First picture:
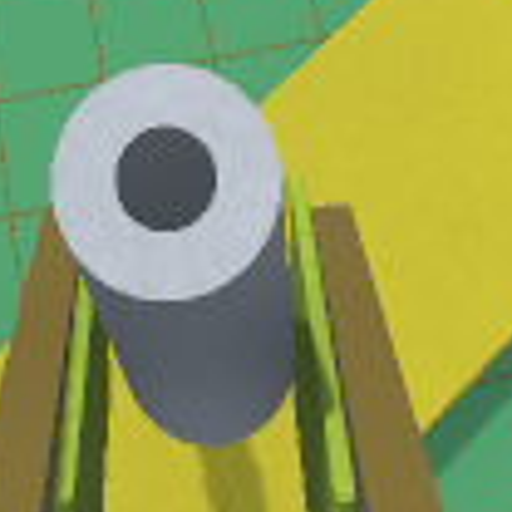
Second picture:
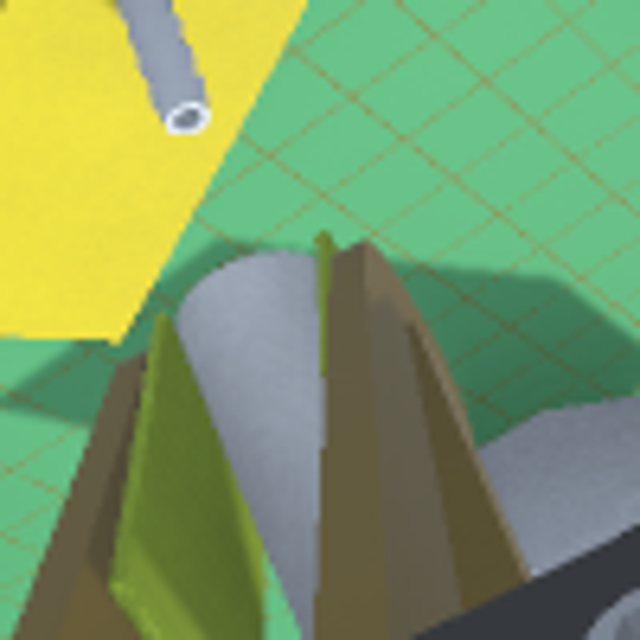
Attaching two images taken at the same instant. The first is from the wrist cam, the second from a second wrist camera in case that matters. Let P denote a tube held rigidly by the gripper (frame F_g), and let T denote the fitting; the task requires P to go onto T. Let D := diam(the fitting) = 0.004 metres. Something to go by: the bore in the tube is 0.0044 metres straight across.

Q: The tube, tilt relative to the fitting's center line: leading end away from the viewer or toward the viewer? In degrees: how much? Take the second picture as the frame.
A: 1° away
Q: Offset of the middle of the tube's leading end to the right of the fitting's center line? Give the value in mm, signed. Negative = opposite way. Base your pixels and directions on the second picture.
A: -0.3
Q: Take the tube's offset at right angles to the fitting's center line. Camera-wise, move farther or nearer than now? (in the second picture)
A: Farther
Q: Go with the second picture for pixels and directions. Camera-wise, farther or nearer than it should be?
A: Nearer
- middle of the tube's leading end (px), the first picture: (209, 350)
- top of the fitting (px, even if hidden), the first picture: (213, 379)
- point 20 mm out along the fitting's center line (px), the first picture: (209, 308)
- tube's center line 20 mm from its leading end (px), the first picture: (187, 264)
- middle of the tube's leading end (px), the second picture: (251, 300)
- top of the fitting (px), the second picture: (187, 119)
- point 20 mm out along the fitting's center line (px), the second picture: (274, 346)
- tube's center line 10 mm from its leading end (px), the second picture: (306, 425)
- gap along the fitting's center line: 17.3 mm
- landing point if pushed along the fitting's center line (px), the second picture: (178, 106)
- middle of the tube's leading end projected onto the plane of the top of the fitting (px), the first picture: (212, 408)
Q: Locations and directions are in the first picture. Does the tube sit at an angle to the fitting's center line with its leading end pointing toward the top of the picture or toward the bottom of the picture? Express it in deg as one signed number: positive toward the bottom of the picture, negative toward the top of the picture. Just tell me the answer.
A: 0
